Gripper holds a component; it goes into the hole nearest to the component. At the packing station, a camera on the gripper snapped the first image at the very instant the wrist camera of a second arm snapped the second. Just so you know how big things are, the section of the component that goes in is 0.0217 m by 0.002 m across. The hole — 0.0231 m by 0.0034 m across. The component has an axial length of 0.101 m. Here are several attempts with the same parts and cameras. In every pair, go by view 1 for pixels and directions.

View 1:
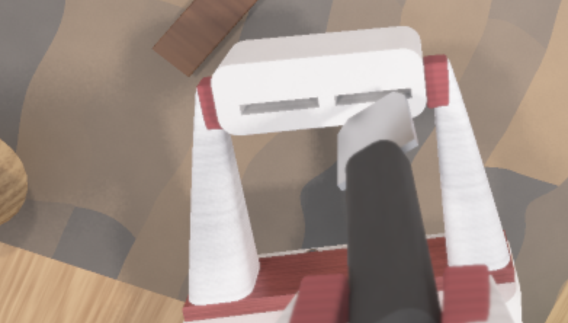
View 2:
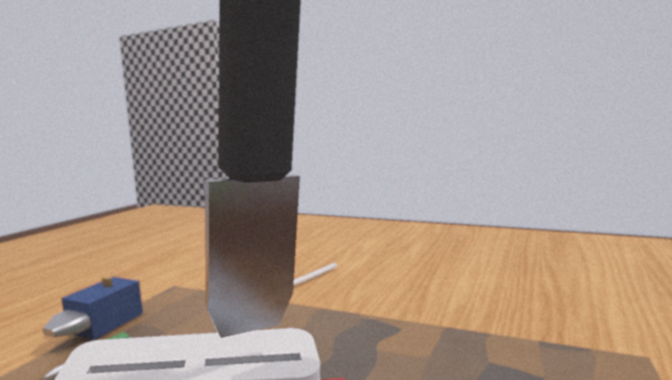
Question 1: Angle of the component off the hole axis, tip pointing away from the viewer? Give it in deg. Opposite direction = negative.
+1
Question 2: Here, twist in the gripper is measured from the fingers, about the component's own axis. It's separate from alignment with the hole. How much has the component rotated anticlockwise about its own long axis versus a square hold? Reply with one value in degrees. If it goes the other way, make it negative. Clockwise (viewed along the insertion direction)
+26
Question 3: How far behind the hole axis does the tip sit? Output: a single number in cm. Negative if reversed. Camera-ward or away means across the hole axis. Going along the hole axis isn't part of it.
-0.02
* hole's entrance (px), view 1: (373, 96)
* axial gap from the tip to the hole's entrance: 0.76 cm

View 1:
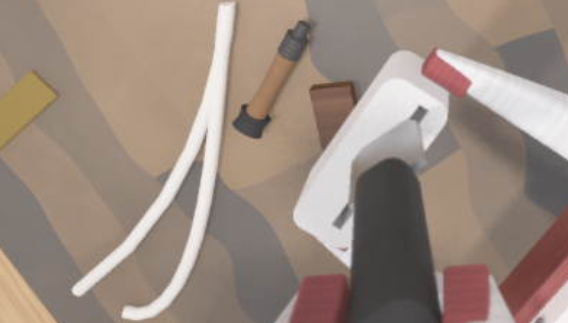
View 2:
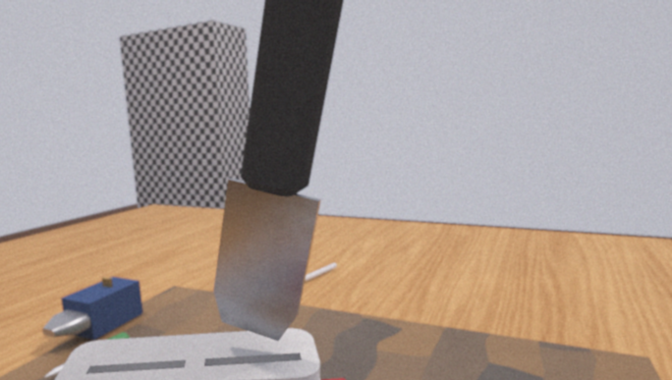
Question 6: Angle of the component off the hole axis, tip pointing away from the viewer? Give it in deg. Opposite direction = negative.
+10
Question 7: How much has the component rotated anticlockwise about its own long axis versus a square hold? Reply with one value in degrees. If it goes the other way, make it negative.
+28
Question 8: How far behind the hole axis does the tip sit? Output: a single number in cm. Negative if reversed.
-0.18
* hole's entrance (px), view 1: (403, 136)
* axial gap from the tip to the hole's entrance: 0.47 cm
